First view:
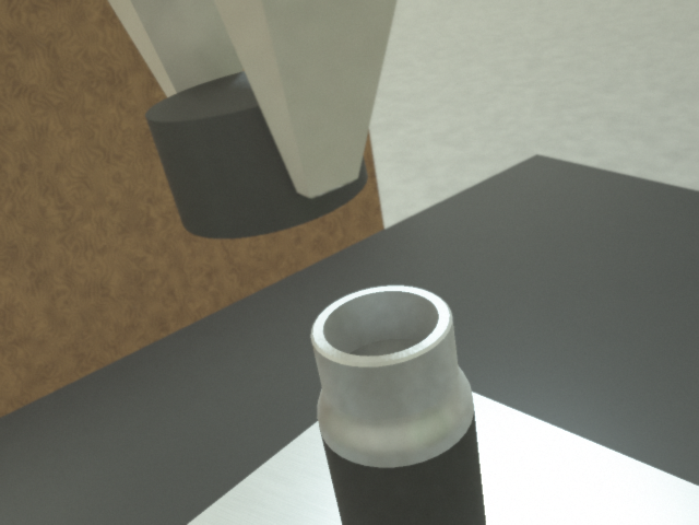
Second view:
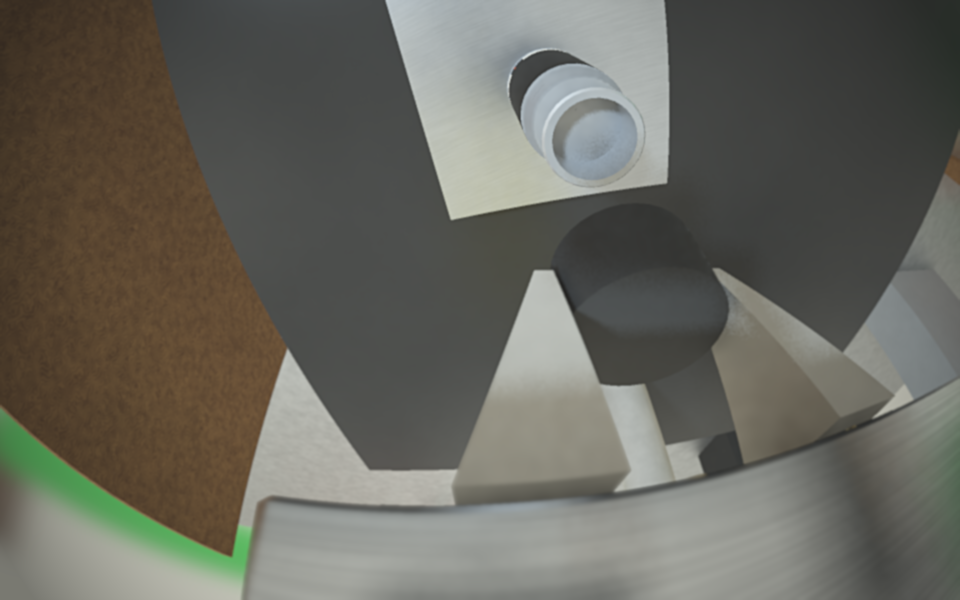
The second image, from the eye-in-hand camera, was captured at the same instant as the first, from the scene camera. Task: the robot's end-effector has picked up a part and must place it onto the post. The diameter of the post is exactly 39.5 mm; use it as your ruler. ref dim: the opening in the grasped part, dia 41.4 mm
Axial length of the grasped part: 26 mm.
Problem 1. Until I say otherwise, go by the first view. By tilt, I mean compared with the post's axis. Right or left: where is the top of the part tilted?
left
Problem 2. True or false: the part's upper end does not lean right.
true
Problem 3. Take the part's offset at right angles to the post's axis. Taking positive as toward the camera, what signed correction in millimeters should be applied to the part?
-10 mm
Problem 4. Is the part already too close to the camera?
Yes
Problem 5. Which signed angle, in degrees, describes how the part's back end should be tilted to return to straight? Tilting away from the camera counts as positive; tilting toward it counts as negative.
-3°
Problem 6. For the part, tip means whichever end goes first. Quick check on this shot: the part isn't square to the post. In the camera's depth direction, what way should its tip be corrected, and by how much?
Away from the camera, 3°
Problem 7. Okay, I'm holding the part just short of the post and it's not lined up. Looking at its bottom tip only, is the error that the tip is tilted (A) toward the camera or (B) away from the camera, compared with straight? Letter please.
A
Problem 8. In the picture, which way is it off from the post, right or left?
left
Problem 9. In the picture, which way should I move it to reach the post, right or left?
right
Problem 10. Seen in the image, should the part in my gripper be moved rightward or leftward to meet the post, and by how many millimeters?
Rightward, 20 mm
